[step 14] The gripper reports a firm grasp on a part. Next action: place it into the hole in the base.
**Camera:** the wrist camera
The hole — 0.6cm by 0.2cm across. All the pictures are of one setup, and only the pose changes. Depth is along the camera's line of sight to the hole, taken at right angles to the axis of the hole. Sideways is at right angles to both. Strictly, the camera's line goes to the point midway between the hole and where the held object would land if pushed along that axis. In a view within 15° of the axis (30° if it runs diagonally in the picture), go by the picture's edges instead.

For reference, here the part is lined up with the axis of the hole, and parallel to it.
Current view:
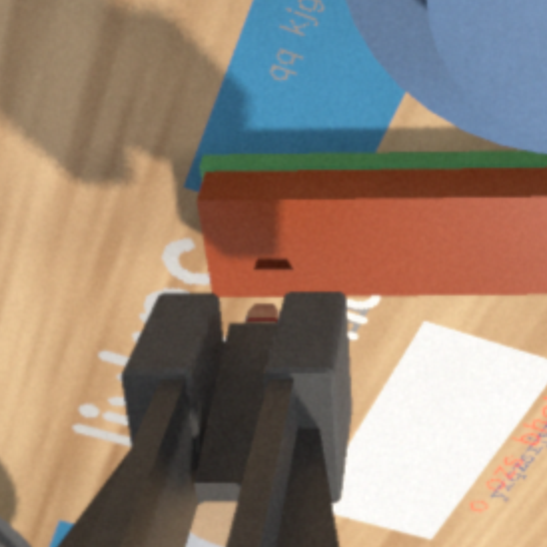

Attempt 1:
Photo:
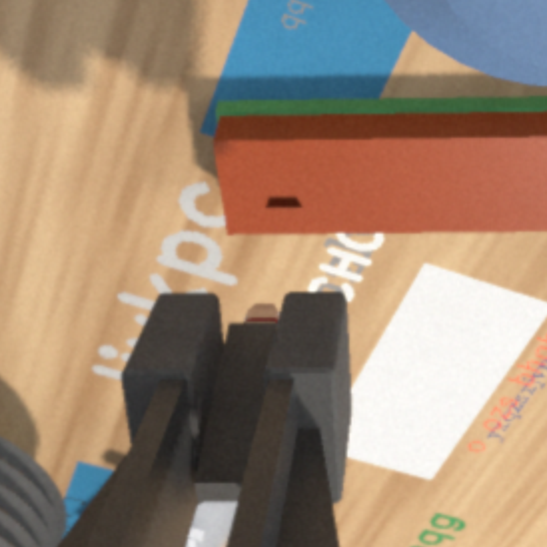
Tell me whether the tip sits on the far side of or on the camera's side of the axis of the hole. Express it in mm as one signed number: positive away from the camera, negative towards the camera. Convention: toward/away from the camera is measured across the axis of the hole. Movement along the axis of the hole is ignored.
0.1
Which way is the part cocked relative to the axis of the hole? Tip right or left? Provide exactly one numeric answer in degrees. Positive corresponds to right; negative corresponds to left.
0
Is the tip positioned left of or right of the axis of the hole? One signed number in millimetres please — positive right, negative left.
0.0
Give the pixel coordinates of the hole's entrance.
(283, 202)
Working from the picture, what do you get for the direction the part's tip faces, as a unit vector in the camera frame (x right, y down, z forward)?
[0.01, -0.61, 0.80]

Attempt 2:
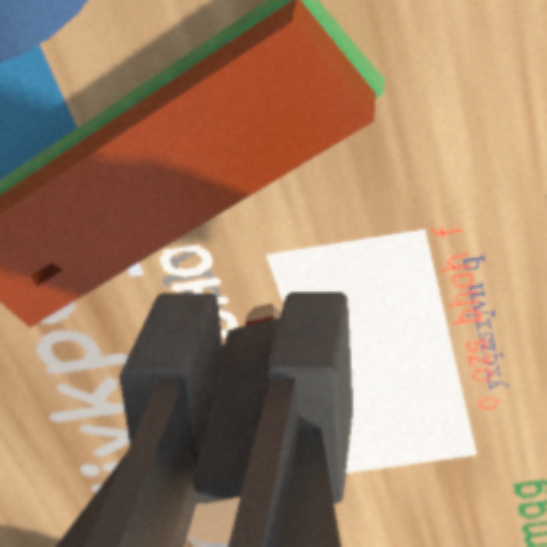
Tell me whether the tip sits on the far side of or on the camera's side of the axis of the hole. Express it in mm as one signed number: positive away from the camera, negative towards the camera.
-13.9
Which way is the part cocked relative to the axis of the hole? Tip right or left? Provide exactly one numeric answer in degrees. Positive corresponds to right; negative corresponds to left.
0
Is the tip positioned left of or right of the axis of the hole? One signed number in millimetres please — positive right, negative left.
31.3
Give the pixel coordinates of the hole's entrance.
(45, 274)
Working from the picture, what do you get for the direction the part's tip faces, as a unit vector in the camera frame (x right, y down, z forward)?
[0.01, -0.58, 0.81]

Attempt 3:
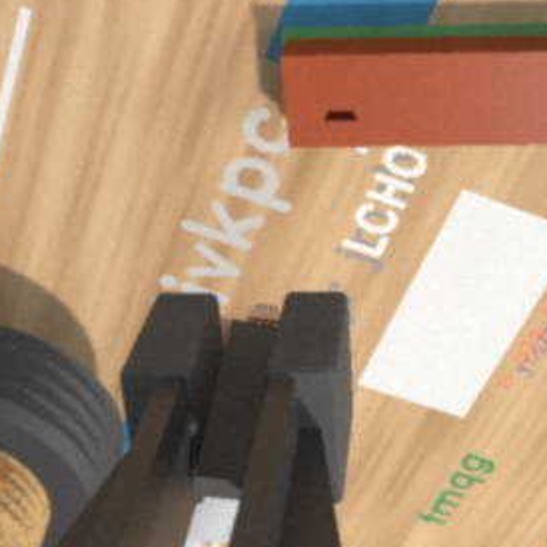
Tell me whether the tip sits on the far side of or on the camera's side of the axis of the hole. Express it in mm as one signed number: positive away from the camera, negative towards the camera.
5.8
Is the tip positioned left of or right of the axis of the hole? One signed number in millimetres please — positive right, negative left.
-5.9
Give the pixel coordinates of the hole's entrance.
(340, 115)
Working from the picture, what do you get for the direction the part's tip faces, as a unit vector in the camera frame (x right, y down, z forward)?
[0.03, -0.59, 0.81]

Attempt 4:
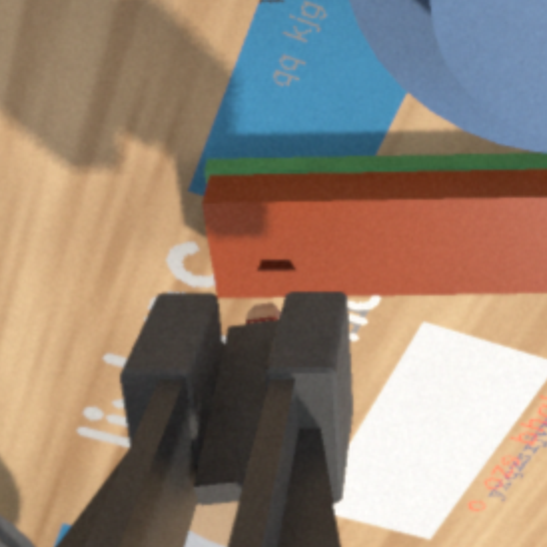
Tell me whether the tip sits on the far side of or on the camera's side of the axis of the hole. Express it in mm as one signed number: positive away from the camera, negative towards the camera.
-2.4
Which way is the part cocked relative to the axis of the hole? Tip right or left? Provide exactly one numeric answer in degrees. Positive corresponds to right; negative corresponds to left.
0
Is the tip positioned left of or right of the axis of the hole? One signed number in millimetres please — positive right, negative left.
-0.6
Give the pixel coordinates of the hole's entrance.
(275, 265)
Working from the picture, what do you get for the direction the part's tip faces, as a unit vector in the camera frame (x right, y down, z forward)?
[0.02, -0.61, 0.80]

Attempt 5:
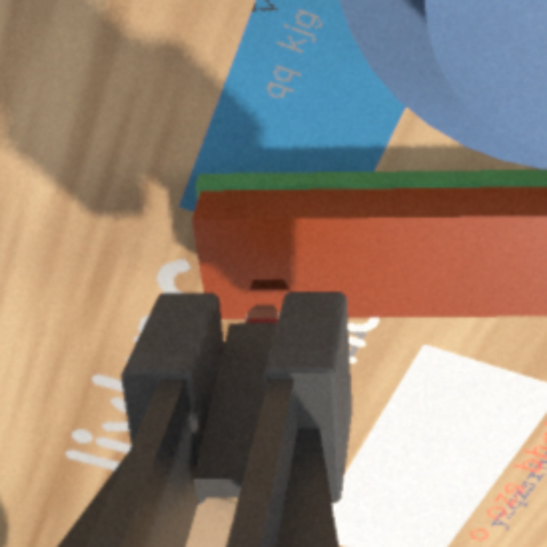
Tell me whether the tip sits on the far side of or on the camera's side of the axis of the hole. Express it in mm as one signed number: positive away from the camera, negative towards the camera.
-0.1
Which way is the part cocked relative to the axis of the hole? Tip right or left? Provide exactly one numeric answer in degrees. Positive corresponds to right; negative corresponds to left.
0
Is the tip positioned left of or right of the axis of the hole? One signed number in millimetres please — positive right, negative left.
0.1
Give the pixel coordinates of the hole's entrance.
(268, 285)
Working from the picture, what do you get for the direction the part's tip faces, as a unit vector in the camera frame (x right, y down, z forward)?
[0.02, -0.58, 0.81]

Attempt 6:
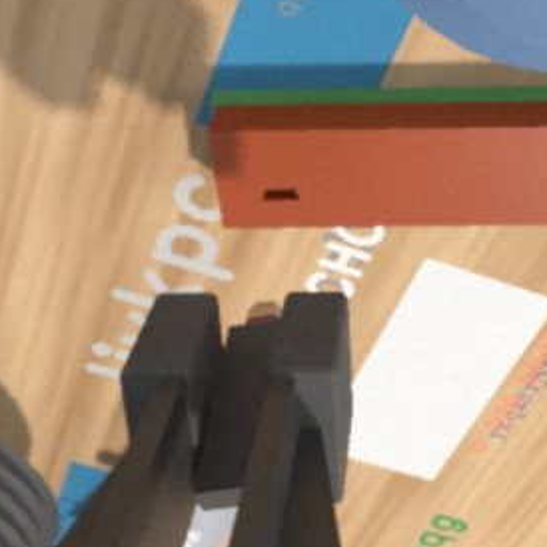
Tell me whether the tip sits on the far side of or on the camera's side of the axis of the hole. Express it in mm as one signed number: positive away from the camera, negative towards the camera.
3.6
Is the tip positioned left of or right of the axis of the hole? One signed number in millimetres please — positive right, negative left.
0.7
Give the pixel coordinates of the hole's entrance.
(280, 195)
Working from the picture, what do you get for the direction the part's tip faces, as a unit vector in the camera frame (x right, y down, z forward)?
[0.02, -0.64, 0.77]

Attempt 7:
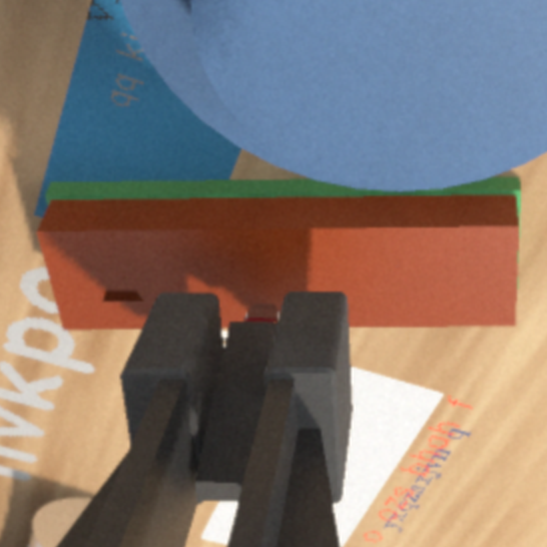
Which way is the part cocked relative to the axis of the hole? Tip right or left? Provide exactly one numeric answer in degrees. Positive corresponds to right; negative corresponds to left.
0
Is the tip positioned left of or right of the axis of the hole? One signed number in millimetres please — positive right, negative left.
19.8
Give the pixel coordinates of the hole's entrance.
(121, 296)
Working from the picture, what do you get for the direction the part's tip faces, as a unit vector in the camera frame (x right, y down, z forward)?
[0.02, -0.61, 0.80]
